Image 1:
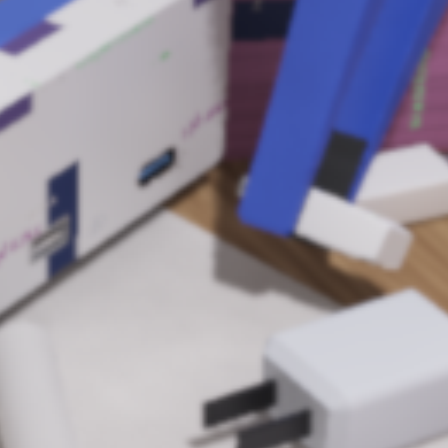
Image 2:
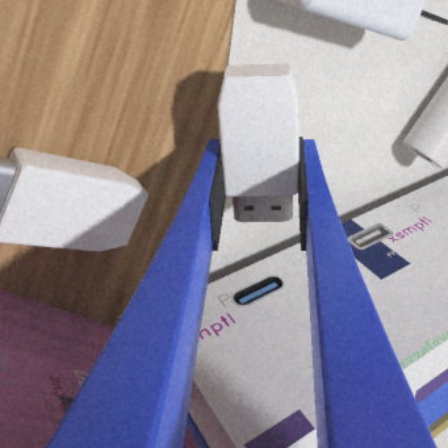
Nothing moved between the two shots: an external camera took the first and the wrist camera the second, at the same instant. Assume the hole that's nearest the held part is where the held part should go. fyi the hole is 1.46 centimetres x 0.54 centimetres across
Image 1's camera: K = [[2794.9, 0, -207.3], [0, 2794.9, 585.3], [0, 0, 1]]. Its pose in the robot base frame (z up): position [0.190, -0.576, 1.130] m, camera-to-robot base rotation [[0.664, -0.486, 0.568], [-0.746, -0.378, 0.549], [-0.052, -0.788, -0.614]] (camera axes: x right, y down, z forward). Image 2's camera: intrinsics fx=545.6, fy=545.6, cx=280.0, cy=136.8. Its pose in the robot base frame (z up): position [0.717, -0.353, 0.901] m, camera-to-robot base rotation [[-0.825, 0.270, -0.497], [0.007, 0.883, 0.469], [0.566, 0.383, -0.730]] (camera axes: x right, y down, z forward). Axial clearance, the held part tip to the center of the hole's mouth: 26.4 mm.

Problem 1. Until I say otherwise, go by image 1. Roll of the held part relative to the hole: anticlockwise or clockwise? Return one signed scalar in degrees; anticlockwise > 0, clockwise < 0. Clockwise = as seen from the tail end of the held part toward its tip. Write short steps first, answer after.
Across its tip, its midline runs from (248, 200) to (257, 178)
Matched to the hole, that would run from (252, 199) to (254, 179)
So it's rolled about 34° clockwise
Answer: -34
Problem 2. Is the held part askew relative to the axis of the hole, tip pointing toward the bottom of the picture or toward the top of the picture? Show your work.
Tip at (253, 189)
30 mm back along its center line: (365, 236)
If it were straight, that would be at (367, 230)
The difference has a component of 6.3 px toward the bottom of the picture
At about 4.64 px/mm, that's 6.3 / 4.64 = 1.4 mm
Its tail end leans asin(1.4 / 30) = 3° that way, so its tip points toward the top of the picture
Answer: Up
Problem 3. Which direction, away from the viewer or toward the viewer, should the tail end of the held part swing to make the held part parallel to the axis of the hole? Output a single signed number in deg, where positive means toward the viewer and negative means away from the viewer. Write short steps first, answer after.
Tip at (253, 189)
30 mm back along its center line: (365, 236)
If it were straight, that would be at (367, 230)
The difference has a component of 0.9 px away from the viewer
At about 1.98 px/mm, that's 0.9 / 1.98 = 0.5 mm
Its tail end leans asin(0.5 / 30) = 1° that way, so its tip points toward the viewer
Answer: 1
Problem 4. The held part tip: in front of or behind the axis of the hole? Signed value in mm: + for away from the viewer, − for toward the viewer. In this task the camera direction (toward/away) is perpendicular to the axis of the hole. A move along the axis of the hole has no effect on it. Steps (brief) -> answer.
Image 1: tip at (253, 189), hole at (157, 167)
Image 2: tip at (263, 216), hole at (258, 290)
Let g be the gap along the axis, d the offset away from image 1's camera, and s the offset downward in image 1
s ≈ -2.7 mm
In image 1 it looks 21.9 mm out along the axis: 0.87 g + 0.5 d = 21.9
In image 2 it looks 1.8 mm across the axis (right is positive): -1.0 d + 0.06 s = 1.8
Solving: g = 26.3 mm, d = -2.0 mm
Answer: -2.0
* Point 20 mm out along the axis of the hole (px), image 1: (229, 193)
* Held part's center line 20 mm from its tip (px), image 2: (260, 142)
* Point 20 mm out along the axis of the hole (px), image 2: (256, 231)
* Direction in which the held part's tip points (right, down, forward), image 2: [0.02, 0.90, 0.43]
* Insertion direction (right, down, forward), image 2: [0.01, 0.88, 0.47]
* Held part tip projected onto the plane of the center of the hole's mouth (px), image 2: (265, 297)
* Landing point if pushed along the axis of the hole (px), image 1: (157, 154)
